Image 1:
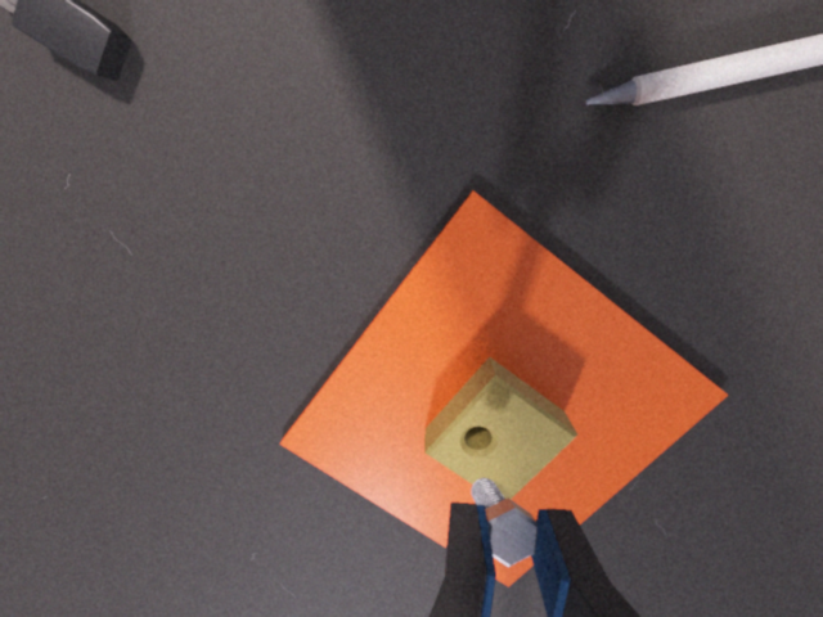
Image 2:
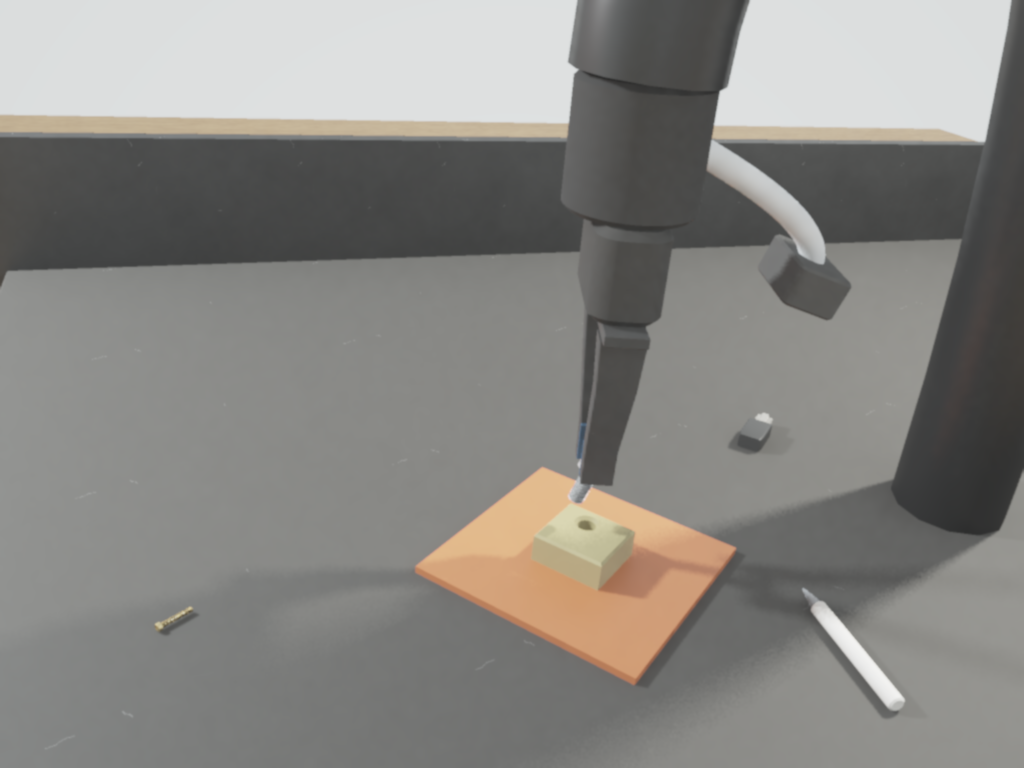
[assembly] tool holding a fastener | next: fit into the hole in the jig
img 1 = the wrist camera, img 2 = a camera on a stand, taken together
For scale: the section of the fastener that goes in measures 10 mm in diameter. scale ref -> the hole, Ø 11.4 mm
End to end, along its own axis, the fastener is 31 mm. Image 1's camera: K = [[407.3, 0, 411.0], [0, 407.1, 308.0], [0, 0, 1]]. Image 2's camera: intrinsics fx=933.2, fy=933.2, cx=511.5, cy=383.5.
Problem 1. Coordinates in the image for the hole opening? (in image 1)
(478, 441)

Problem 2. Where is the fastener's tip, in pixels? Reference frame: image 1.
(483, 490)

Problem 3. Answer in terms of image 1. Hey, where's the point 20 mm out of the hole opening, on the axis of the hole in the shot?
(485, 475)

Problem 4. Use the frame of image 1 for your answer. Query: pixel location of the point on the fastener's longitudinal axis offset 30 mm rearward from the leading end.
(512, 537)

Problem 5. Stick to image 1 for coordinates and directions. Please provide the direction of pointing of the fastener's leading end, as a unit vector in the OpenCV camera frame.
[-0.11, -0.03, 0.99]

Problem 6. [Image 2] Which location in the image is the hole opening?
(586, 523)

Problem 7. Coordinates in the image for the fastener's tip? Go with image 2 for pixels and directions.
(575, 498)

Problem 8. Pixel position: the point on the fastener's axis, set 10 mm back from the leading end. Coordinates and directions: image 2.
(582, 486)

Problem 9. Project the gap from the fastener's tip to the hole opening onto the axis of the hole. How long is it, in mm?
17 mm

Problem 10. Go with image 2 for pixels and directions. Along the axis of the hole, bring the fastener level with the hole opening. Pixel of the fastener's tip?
(572, 522)

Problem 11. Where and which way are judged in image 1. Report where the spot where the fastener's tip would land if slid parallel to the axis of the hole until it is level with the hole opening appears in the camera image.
(478, 459)

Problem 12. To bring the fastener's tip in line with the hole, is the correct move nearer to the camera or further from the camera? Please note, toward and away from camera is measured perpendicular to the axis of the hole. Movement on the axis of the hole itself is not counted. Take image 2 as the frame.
Further

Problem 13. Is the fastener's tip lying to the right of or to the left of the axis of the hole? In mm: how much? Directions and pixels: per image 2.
Left, 9 mm

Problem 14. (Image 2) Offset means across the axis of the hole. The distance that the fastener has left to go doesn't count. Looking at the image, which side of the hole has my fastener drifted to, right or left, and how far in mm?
Left, 9 mm

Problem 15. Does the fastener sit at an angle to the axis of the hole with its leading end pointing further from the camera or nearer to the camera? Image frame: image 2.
Further

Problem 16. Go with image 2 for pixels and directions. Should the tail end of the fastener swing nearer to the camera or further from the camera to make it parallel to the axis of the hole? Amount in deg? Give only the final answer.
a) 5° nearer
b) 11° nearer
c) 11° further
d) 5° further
d

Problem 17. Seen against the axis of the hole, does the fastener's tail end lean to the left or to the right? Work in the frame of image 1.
Right

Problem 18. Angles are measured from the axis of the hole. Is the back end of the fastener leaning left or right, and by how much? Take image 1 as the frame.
Right, 11°
